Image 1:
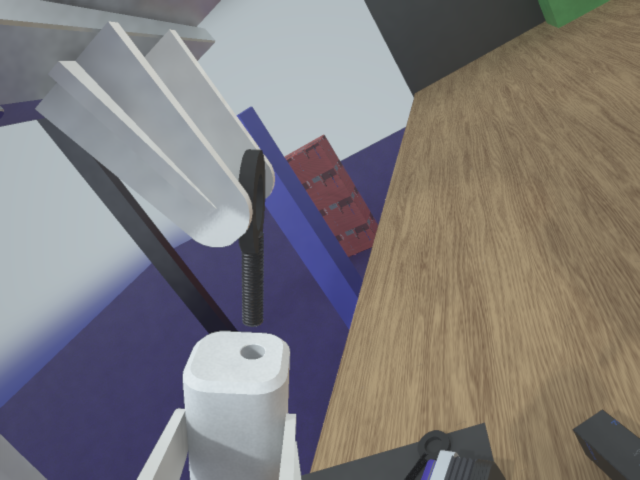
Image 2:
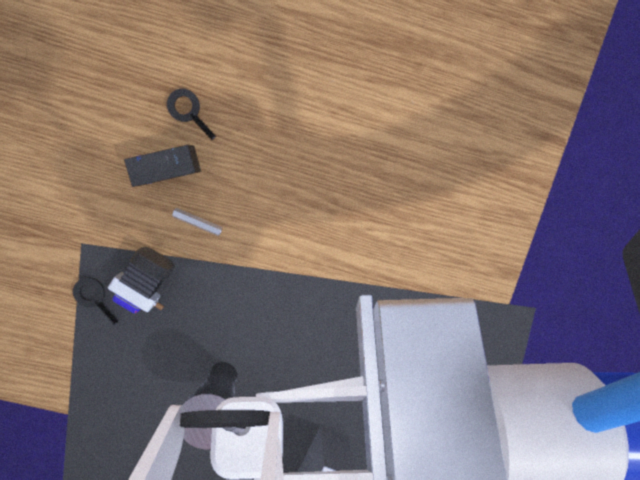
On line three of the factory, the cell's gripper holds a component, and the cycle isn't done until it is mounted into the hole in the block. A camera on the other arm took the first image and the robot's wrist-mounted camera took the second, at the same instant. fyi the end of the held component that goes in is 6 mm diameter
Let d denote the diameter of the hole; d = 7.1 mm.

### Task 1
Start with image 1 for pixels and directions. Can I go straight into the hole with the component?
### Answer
Yes. It's lined up and straight, so push it straight in.
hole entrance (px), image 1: (252, 351)
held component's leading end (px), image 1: (252, 321)
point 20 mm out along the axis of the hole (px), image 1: (252, 290)
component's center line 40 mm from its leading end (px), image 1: (252, 182)
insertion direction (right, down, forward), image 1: [-0.05, 0.93, 0.38]
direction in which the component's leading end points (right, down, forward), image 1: [-0.05, 0.93, 0.38]
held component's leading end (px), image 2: (238, 424)
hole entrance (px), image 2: (241, 425)
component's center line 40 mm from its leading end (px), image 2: (224, 418)
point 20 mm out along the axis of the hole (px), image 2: (235, 423)
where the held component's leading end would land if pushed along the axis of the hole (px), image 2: (241, 425)
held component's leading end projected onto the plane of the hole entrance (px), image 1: (252, 351)
